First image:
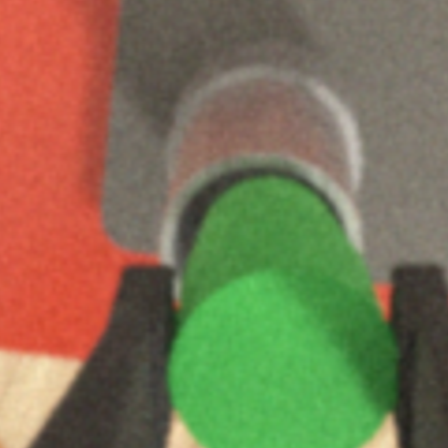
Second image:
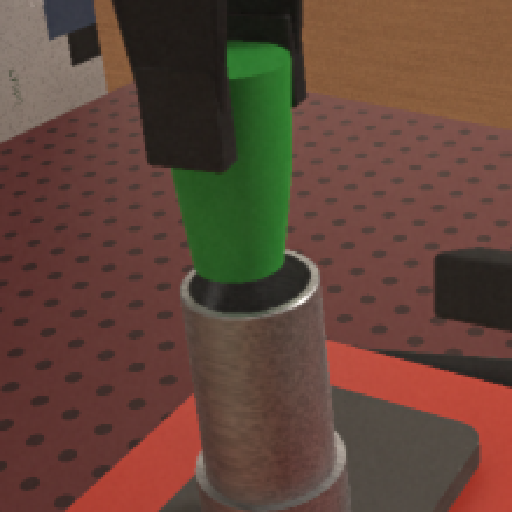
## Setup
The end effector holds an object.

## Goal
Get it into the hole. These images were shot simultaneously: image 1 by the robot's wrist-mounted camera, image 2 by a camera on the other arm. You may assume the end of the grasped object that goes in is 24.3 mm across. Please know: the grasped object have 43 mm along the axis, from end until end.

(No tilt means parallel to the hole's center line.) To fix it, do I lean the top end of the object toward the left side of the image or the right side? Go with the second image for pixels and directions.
Left side
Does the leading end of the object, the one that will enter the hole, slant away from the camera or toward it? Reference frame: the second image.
toward
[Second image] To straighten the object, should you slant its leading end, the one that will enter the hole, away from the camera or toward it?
away
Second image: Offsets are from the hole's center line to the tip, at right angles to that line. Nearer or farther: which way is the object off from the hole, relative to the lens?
Farther
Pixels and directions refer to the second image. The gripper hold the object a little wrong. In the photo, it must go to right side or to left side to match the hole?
Right side
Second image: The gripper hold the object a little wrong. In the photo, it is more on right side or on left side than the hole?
Left side
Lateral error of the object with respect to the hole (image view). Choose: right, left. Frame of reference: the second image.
Left
